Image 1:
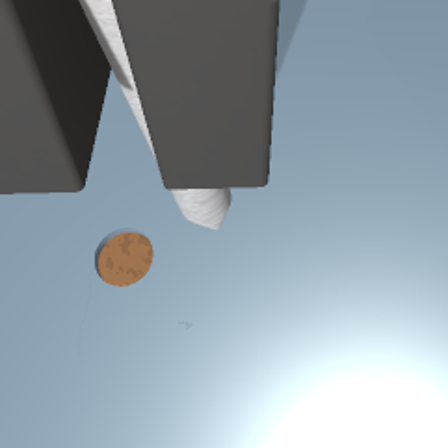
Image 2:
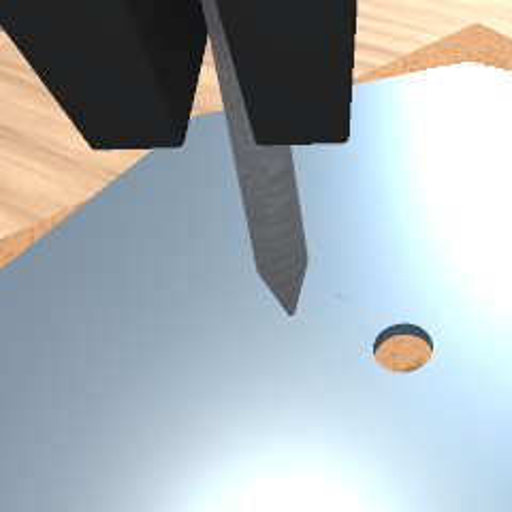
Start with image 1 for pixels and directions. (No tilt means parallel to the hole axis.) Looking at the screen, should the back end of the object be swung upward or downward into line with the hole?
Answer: downward
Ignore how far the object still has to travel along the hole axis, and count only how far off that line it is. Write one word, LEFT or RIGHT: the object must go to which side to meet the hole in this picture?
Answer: LEFT
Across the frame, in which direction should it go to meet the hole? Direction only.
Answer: left
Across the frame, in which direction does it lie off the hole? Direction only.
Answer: right
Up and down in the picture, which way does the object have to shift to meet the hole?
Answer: Down
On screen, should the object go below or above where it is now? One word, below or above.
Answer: below
